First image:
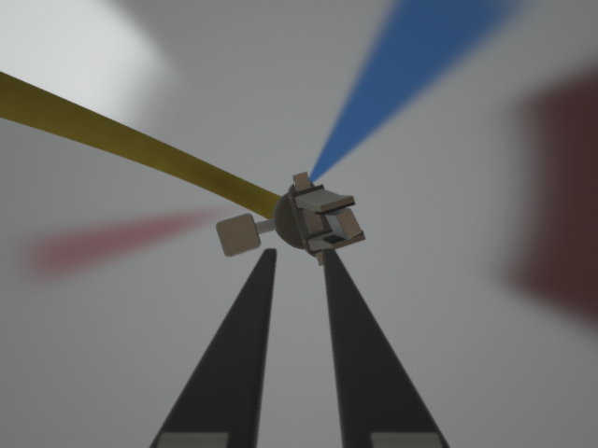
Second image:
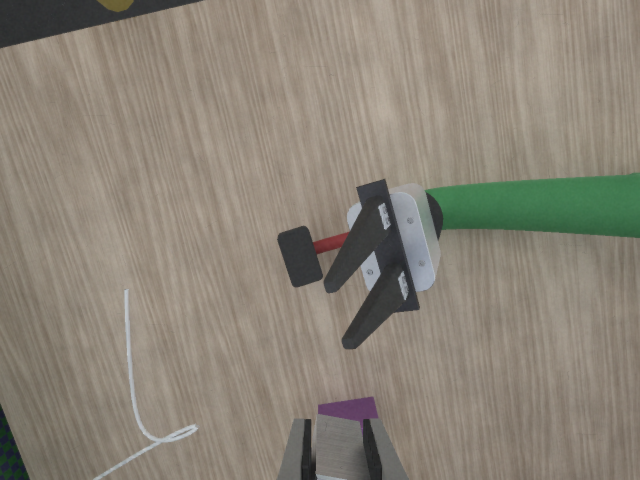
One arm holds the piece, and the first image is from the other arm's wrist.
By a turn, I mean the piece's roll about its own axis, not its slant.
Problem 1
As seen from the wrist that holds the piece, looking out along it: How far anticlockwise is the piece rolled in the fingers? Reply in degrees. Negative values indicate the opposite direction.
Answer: -10
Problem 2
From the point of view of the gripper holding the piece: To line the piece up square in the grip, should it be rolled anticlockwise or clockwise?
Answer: anticlockwise
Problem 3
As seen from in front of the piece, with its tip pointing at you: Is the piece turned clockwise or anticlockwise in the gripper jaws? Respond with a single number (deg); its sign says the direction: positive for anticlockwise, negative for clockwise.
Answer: +10
